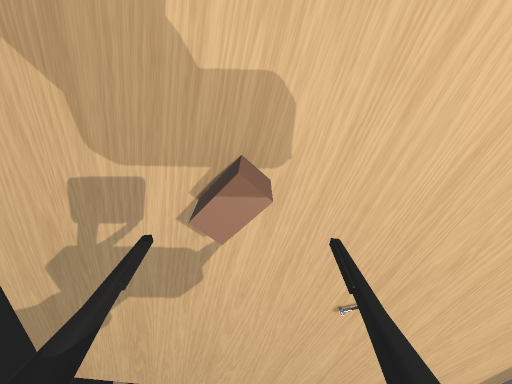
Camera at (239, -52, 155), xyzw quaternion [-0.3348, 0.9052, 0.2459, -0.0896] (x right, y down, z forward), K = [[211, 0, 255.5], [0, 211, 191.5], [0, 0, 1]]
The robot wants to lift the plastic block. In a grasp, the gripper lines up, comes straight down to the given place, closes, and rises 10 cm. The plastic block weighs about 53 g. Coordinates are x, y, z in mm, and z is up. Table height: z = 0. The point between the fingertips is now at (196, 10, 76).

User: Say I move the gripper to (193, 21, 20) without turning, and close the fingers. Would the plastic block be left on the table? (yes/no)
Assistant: no

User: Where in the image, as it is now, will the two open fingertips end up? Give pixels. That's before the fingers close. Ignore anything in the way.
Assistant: (180, 196) and (298, 199)

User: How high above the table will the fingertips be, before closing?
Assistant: 20 mm

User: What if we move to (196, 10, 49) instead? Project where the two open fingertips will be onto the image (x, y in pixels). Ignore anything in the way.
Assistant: (171, 207) and (316, 210)

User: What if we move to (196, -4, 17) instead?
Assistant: (196, 170) and (319, 172)

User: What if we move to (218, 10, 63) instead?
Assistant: (125, 200) and (295, 203)

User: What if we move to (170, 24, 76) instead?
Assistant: (182, 274) and (339, 277)
